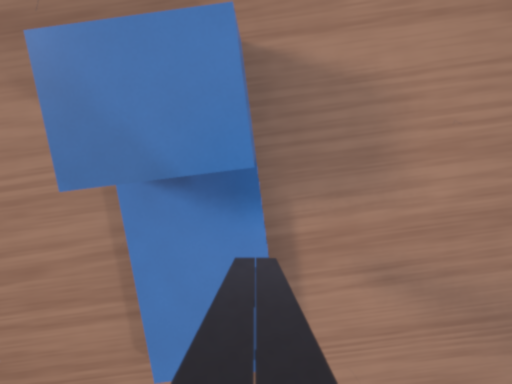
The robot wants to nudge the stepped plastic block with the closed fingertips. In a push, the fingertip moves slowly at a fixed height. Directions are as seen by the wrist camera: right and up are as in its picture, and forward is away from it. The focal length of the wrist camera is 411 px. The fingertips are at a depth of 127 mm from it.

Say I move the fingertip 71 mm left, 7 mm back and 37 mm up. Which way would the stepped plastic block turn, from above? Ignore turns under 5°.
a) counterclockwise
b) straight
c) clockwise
c

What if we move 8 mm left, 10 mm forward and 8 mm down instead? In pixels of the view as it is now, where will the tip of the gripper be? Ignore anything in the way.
[230, 286]

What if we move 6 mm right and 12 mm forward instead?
[272, 261]

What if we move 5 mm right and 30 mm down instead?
[272, 364]

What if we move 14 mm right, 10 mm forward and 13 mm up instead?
[295, 224]

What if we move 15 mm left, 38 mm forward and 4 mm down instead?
[218, 260]

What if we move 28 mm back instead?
[255, 289]
